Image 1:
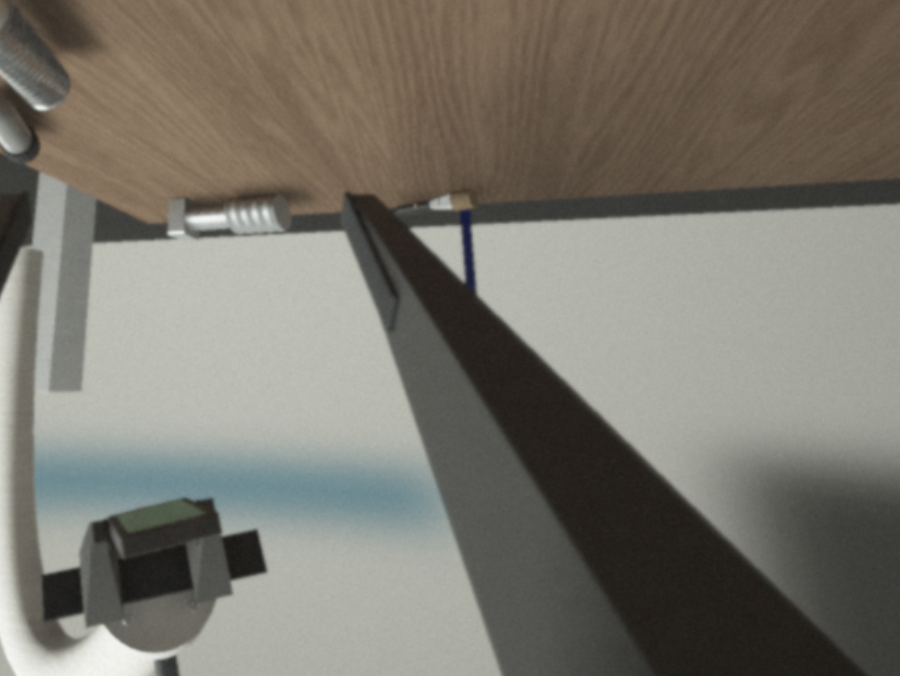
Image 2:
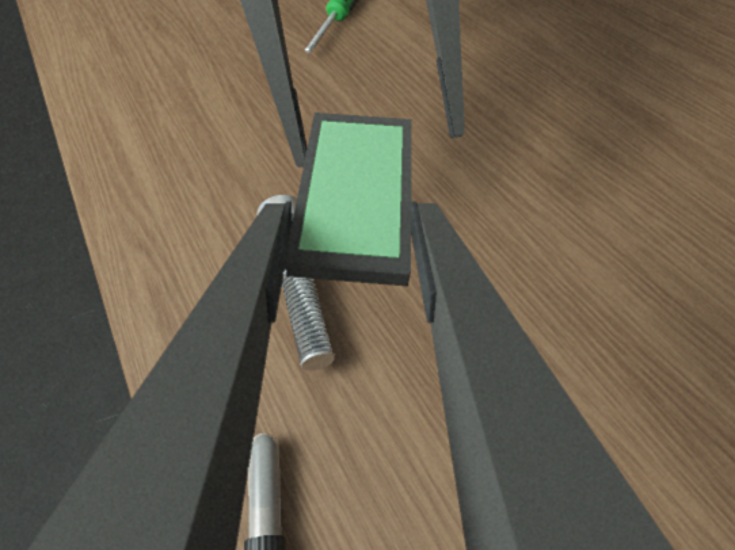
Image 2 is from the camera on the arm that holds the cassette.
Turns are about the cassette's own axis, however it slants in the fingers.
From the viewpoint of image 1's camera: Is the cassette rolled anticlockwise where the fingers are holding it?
yes
